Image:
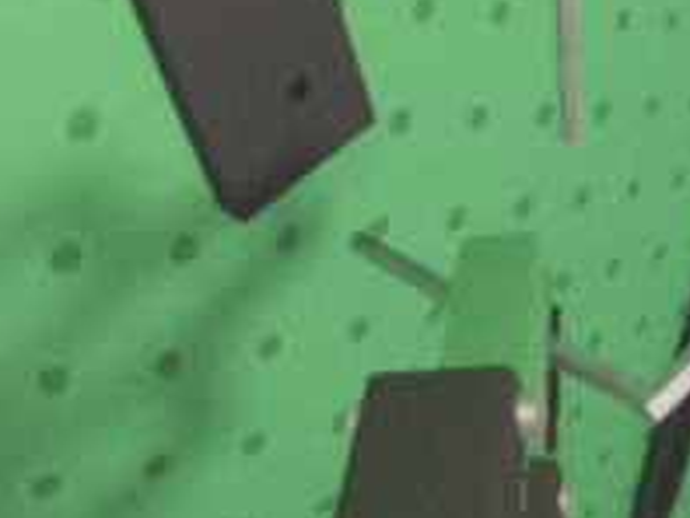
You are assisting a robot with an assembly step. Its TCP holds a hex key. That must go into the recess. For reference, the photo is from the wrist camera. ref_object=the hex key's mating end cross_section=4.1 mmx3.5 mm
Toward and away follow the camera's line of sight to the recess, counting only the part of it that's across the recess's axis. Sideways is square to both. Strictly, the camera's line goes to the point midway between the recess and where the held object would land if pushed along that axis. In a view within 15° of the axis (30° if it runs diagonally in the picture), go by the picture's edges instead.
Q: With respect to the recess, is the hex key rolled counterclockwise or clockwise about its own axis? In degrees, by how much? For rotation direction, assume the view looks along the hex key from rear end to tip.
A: Can't tell exactly from this view: probably between 18 deg clockwise and 23 deg counterclockwise. I'd look again from closer, or from another side.

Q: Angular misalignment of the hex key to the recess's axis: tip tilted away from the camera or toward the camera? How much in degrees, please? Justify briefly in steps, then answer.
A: Tip at [358, 241]
50 mm back along its center line: [587, 368]
If it were straight, that would be at [627, 384]
The difference has a component of 36.2 px toward the camera
At about 3.69 px/mm, that's 36.2 / 3.69 = 9.8 mm
Its rear end leans asin(9.8 / 50) = 11° that way, so its tip points away from the camera
Final answer: 11 deg away

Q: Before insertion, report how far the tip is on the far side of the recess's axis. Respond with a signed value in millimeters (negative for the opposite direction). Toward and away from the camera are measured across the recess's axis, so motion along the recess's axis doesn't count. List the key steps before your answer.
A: Tip at [358, 241], recess at [300, 91]
Gap along the axis ≈ 12.8 mm
Pushed straight in, it lands at [305, 209]
Its miss has a component of 62.5 px away from the camera
Scale that way ≈ 4.62 px/mm
Offset = 62.5 / 4.62 = 13.5 mm
Final answer: 13.5
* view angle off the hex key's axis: 38 deg
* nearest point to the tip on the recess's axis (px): [354, 118]
